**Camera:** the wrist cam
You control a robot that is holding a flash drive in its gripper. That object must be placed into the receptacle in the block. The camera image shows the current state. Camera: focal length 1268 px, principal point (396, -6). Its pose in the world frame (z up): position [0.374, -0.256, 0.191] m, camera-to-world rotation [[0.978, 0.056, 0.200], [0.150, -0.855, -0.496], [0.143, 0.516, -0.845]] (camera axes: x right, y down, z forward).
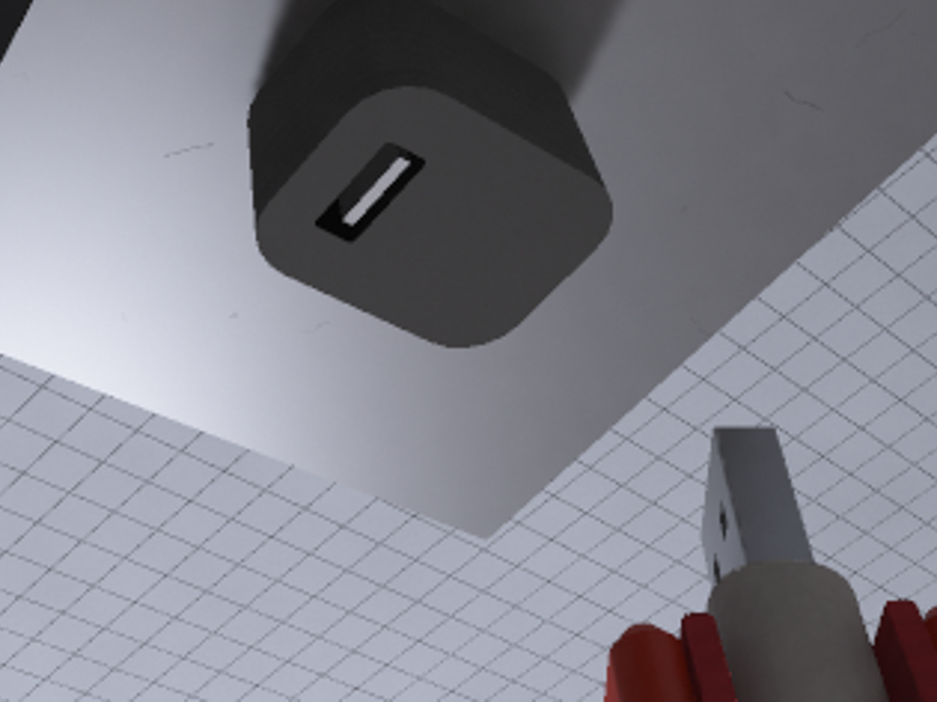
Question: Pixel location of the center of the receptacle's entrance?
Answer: (369, 193)
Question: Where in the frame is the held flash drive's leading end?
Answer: (736, 482)
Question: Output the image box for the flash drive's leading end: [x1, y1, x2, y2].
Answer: [699, 423, 775, 537]
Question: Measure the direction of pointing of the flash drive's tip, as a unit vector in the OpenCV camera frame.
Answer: [0.03, -0.47, 0.88]
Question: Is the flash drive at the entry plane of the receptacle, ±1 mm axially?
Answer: no
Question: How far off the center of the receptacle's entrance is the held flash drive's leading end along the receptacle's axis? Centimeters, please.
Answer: 4.03 cm
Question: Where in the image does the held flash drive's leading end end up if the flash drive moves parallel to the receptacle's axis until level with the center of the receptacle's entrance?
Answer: (589, 147)
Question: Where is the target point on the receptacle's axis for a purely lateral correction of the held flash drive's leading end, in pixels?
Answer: (438, 548)
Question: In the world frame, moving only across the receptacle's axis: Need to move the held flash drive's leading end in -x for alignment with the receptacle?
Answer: yes
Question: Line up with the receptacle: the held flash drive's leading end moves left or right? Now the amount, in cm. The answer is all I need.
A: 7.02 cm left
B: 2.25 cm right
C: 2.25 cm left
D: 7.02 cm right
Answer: C
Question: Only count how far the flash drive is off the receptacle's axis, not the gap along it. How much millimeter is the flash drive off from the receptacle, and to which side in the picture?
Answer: 22.5 mm to the right
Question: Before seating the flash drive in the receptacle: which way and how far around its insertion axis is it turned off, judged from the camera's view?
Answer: counterclockwise 40°
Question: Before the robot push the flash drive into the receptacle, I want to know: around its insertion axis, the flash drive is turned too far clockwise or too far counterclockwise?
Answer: Too far counterclockwise
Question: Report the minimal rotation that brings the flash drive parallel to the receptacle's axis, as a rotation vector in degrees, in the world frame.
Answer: [2, 11, 0]
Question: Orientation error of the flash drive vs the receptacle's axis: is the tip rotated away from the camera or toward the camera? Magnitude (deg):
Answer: 6° away
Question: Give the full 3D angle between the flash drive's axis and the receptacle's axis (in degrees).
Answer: 11
